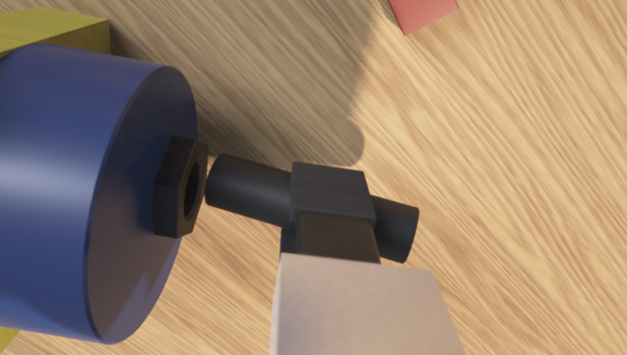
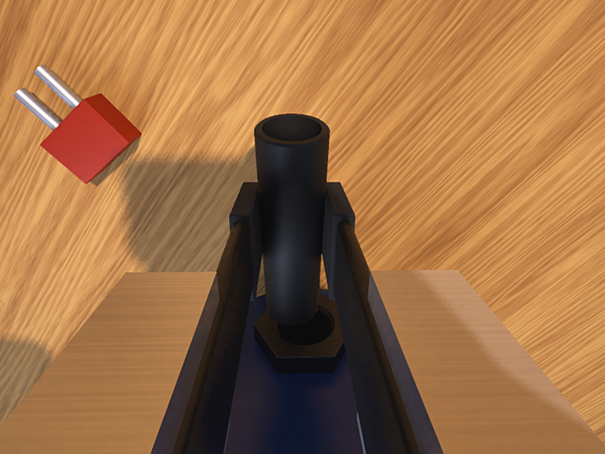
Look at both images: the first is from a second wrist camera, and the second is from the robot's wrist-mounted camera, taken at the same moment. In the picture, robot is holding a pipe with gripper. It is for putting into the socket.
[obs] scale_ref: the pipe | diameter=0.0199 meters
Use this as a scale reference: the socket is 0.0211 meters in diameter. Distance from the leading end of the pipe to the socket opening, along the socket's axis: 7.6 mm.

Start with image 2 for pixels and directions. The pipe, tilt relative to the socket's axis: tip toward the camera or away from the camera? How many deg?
away, 11°
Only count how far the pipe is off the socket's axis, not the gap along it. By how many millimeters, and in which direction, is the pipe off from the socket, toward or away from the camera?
1.7 mm away from the camera
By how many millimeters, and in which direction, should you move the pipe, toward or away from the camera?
1.7 mm toward the camera
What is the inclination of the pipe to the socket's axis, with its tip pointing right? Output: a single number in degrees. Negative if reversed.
-1
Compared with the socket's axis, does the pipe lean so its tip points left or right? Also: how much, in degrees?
left, 1°
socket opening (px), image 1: (194, 189)
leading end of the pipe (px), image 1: (217, 179)
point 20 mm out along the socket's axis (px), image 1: (248, 198)
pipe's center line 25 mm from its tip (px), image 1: (282, 198)
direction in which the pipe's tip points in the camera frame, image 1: [-0.95, -0.27, 0.14]
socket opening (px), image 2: (304, 322)
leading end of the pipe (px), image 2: (292, 304)
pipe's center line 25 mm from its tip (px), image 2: (292, 257)
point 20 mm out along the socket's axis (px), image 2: (304, 280)
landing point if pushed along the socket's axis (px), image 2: (292, 319)
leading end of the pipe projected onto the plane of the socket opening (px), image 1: (196, 175)
